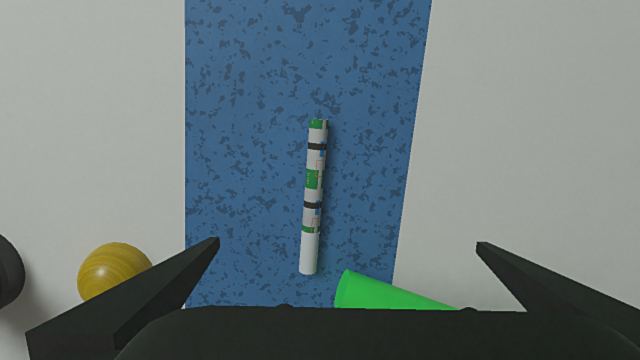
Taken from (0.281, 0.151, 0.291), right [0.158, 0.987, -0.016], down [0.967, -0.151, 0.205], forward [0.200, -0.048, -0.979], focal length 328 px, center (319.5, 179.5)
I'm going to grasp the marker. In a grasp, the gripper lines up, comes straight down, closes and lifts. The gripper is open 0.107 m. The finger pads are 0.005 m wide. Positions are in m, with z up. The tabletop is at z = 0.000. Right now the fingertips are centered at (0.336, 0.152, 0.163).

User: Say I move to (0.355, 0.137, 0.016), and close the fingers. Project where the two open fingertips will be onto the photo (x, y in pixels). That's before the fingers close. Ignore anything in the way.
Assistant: (261, 198) and (384, 200)

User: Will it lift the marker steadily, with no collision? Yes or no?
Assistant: No

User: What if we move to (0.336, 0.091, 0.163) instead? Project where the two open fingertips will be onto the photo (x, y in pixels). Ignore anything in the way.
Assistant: (81, 262) and (330, 266)

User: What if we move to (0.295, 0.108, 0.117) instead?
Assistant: (150, 149) and (349, 152)

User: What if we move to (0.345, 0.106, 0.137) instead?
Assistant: (151, 250) and (362, 254)

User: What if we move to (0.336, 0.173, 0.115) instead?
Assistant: (282, 203) and (475, 206)

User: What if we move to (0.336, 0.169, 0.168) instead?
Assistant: (258, 240) and (525, 245)

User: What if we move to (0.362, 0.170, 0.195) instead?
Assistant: (258, 342) and (580, 349)

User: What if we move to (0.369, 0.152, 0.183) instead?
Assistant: (221, 345) and (506, 351)

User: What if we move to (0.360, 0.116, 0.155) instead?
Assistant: (159, 293) and (391, 298)
